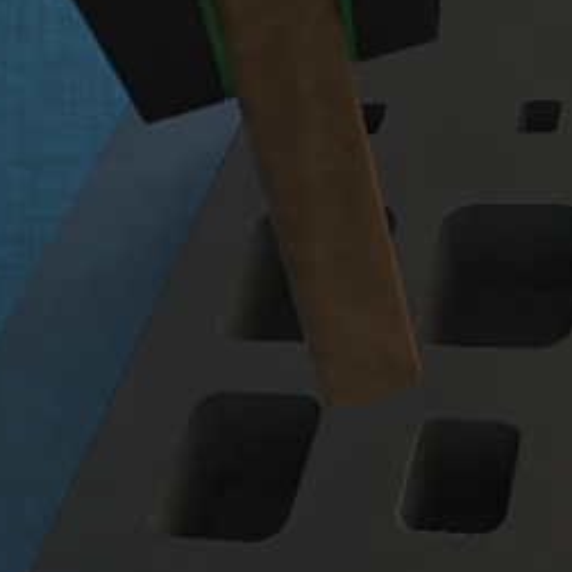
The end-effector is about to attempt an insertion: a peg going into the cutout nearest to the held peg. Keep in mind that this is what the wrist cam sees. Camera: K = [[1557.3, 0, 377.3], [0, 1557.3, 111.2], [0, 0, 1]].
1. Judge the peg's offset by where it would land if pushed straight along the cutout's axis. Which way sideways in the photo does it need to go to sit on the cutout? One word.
right

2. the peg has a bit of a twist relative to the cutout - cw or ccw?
ccw

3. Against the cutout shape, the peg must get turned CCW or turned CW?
CW

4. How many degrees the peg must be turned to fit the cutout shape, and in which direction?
27° clockwise

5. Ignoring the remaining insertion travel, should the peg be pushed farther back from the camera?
No.

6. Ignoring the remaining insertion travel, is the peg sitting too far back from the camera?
Yes.

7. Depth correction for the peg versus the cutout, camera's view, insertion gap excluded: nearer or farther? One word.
nearer
